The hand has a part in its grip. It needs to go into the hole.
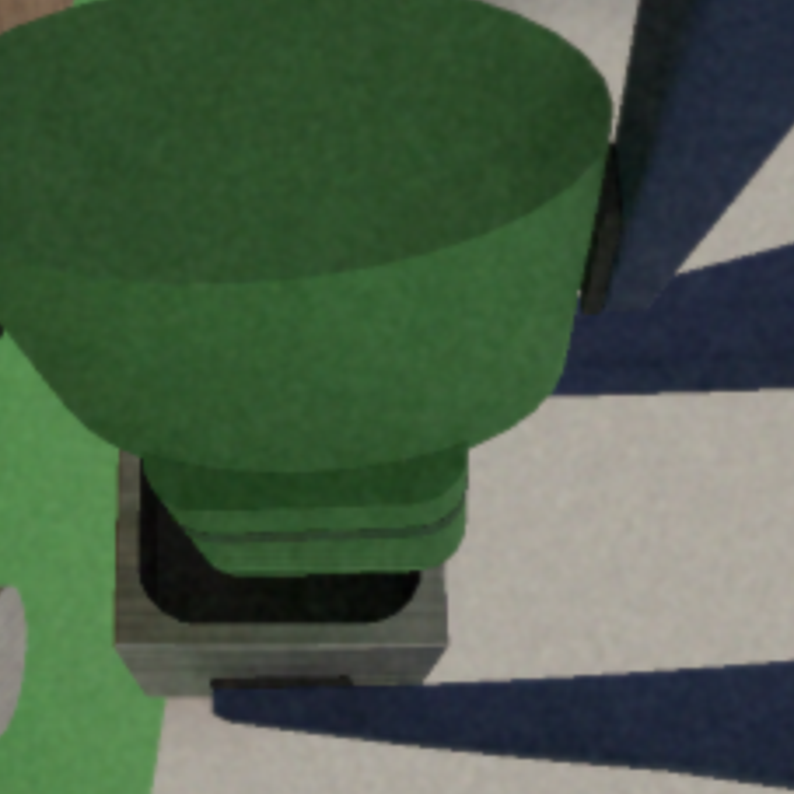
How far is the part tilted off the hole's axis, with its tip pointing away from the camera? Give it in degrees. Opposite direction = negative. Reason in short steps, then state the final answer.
If it were straight, the part would be seen about 18° from end-on
It's seen about 17° from end-on
Its back end leans 18 - 17 = 1° towards the camera, so its tip points away from the camera
So: +1

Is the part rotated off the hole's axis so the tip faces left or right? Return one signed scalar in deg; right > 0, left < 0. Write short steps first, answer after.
Tip at [330, 447]
50 mm back along its center line: [276, 258]
If it were straight, that would be at [355, 248]
The difference has a component of 77.9 px left
At about 13.24 px/mm, that's 77.9 / 13.24 = 5.9 mm
Its back end leans asin(5.9 / 50) = 7° that way, so its tip points right
So: +7

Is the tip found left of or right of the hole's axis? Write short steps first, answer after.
Tip at [330, 447], hole at [279, 486]
Gap along the axis ≈ 11.9 mm
Pushed straight in, it lands at [326, 477]
Its miss has a component of 46.0 px right
Scale that way ≈ 8.65 px/mm
Offset = 46.0 / 8.65 = 5.3 mm
So: right

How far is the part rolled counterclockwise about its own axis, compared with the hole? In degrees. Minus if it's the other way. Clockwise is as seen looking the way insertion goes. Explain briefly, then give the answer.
Across its tip, its midline runs from [206, 451] to [455, 442]
Matched to the hole, that would run from [206, 451] to [455, 442]
So it's rolled about 0°
So: 0

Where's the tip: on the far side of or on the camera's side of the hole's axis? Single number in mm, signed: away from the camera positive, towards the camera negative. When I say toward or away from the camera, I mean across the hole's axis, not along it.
+1.5

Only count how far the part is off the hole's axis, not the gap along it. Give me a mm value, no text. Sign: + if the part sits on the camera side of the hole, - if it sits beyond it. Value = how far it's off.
-1.5

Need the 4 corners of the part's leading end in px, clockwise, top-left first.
[208, 335], [450, 325], [461, 564], [205, 573]

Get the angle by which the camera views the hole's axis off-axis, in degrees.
16

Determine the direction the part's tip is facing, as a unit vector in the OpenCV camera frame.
[0.03, 0.39, 0.92]

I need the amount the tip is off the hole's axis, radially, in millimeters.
5.5
